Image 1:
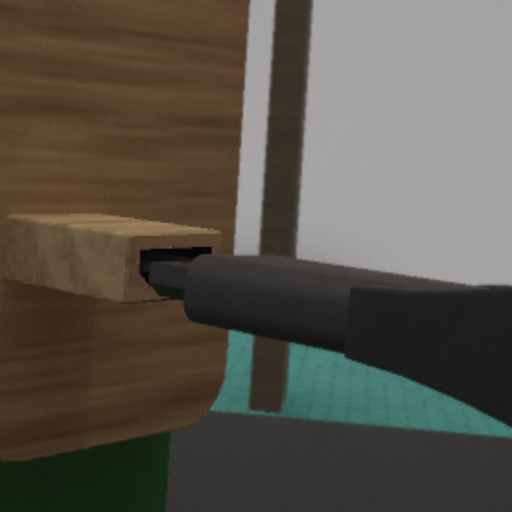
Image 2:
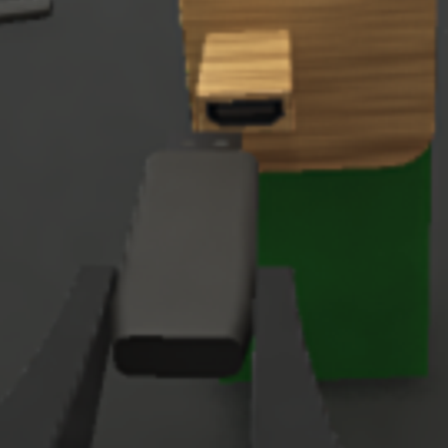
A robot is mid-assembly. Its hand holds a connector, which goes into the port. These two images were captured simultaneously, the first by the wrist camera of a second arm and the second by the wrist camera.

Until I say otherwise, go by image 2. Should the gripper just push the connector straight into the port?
No. Twist the connector 3 deg counterclockwise, as seen from its rear end. Shift the connector 7.2 mm right and 1.4 mm closer to the camera. Then slide it straight in.
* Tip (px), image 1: [184, 278]
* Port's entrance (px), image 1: [176, 266]
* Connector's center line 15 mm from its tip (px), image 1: [271, 294]
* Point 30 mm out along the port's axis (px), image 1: [346, 295]
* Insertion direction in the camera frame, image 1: [-0.75, -0.08, 0.66]
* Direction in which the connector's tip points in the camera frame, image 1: [-0.74, -0.08, 0.66]
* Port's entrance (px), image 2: [245, 113]
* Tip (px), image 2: [206, 140]
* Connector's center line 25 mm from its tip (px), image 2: [194, 229]
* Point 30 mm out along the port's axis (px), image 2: [240, 211]
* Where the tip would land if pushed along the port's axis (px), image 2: [209, 116]
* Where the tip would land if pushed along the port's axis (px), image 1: [139, 270]
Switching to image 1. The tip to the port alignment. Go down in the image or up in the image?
Up
